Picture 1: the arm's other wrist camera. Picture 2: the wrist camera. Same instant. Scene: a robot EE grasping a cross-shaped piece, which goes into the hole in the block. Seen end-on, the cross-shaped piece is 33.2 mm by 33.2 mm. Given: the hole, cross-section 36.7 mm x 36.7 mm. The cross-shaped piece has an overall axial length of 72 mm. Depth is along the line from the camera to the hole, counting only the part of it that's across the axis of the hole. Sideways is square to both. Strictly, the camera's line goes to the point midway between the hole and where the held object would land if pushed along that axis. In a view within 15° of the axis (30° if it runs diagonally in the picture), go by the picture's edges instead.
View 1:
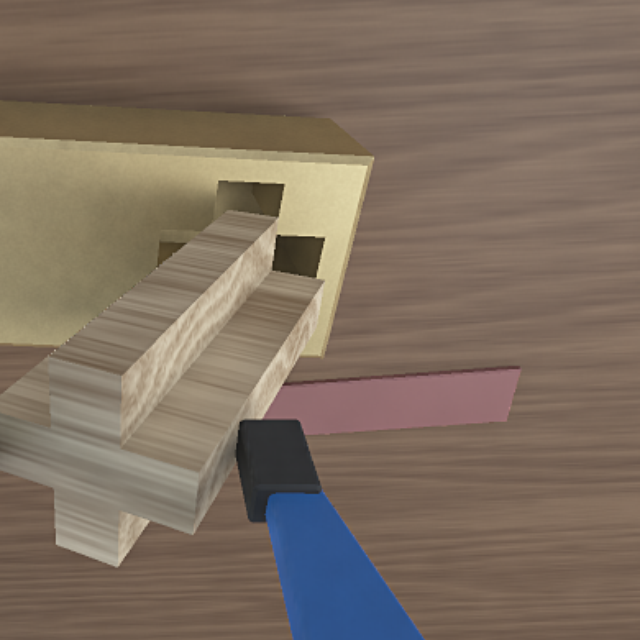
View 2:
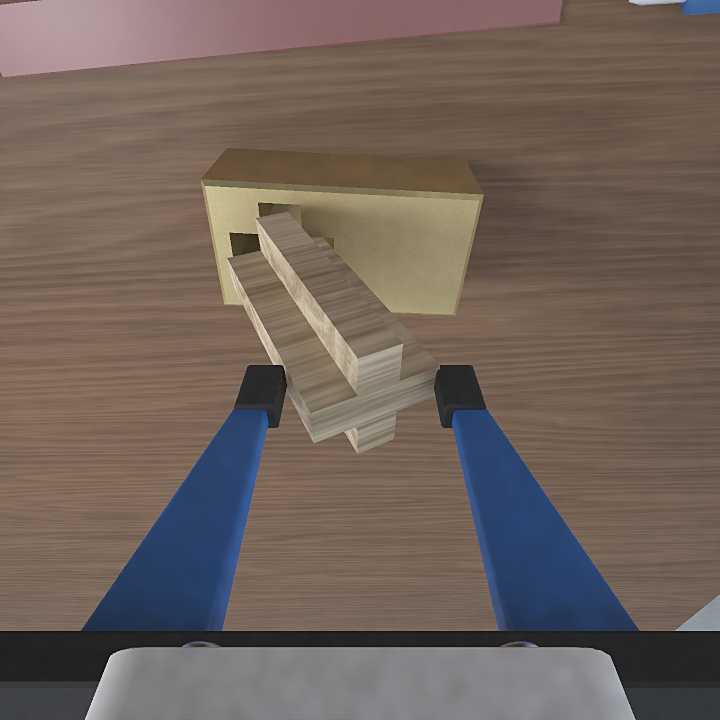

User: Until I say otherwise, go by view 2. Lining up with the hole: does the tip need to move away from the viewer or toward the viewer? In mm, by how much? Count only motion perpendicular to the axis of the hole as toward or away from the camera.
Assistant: Away, 2 mm
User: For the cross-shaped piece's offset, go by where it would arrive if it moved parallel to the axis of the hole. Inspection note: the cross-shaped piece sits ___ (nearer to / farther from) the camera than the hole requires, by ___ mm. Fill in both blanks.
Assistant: Nearer to, 2 mm
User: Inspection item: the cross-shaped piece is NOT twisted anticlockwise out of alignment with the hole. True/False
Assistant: False
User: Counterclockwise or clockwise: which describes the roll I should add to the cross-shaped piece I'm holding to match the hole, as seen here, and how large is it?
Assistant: Clockwise, 3°.
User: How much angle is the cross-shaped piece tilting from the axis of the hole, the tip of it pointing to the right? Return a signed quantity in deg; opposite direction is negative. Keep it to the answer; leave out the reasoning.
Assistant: -26
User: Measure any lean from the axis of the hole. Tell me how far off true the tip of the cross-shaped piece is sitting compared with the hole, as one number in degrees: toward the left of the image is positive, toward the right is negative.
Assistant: 26°
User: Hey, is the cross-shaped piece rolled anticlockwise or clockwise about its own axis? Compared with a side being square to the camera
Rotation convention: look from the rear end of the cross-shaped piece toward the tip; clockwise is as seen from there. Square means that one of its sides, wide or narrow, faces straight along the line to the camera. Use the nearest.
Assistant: Clockwise
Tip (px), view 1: (244, 289)
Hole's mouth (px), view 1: (238, 263)
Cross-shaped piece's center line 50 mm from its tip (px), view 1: (150, 395)
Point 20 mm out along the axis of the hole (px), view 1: (254, 302)
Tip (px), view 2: (278, 261)
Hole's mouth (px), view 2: (283, 253)
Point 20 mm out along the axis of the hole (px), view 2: (273, 282)
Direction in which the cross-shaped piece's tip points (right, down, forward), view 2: [-0.45, -0.61, 0.65]
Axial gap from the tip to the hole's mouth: 9 mm
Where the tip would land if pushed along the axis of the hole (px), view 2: (282, 248)
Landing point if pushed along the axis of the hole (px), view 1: (237, 271)
